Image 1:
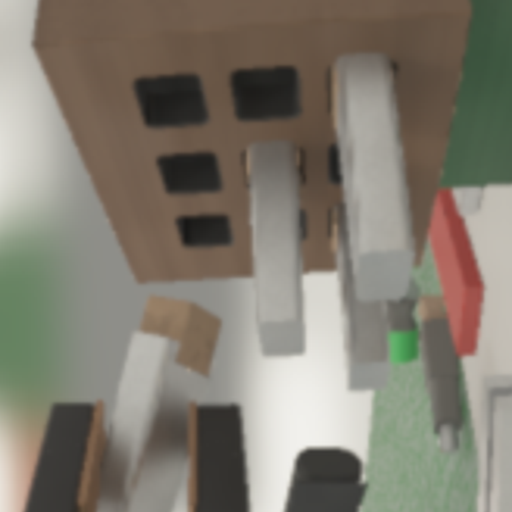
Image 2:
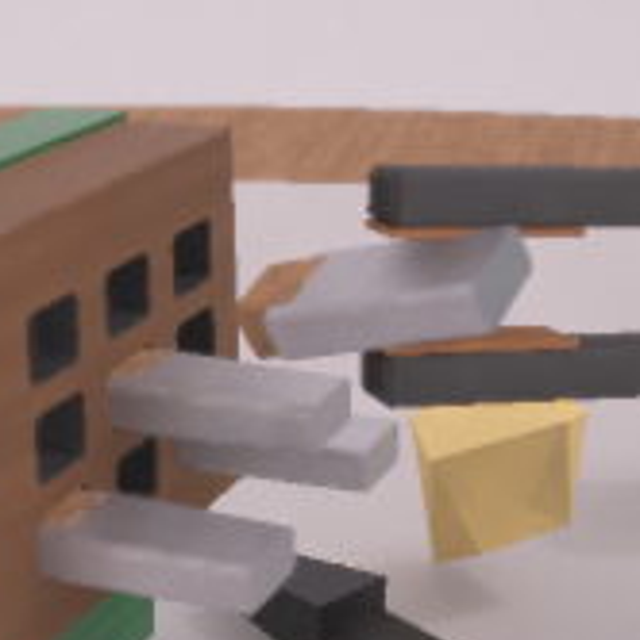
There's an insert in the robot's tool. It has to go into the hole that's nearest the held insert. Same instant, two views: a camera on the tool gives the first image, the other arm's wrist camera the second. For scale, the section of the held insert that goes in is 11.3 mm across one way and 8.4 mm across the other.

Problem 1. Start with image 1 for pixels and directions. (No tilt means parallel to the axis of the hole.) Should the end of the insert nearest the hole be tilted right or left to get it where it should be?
left

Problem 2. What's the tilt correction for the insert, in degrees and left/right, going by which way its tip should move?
14.6° left

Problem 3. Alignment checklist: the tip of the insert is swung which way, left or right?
right

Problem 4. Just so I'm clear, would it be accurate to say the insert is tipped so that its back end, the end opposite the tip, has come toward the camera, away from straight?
No

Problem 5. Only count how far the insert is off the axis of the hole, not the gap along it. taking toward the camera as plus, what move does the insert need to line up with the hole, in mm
+4.0 mm

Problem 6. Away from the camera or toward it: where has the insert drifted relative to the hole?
Away from it

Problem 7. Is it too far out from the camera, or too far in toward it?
Too far out from the camera, 4.0 mm.
